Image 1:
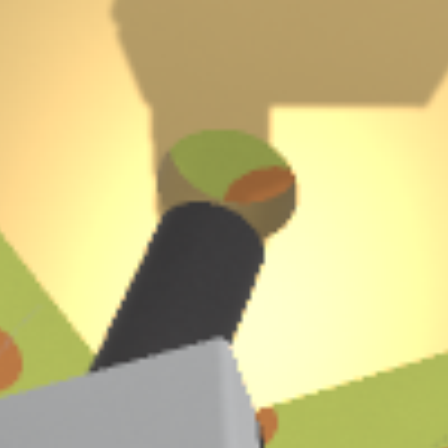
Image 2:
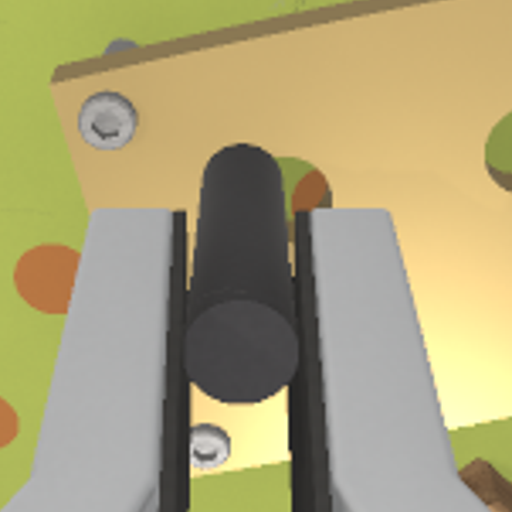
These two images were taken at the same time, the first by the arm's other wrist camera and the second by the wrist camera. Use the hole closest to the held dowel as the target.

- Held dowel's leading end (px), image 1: x=210, y=245
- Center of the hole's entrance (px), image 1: x=227, y=188
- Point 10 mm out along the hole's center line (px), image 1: x=208, y=265
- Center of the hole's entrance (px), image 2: x=283, y=201
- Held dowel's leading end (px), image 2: x=242, y=182
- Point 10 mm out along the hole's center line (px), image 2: x=286, y=243
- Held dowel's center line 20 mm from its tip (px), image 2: x=241, y=246
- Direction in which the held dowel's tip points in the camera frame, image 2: [0.02, -0.35, 0.94]
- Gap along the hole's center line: 1 mm
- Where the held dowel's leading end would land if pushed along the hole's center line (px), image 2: x=242, y=179
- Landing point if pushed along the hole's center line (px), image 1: x=211, y=239

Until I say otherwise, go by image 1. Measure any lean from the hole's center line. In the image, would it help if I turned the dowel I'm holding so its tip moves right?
No

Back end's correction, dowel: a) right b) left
a

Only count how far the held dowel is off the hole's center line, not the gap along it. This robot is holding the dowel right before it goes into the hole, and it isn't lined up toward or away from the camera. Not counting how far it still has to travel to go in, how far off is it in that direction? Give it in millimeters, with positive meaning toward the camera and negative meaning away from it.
-6 mm

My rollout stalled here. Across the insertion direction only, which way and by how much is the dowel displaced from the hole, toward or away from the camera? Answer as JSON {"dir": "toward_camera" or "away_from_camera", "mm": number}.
{"dir": "away_from_camera", "mm": 6}

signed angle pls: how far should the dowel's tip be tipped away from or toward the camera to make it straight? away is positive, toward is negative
+5°
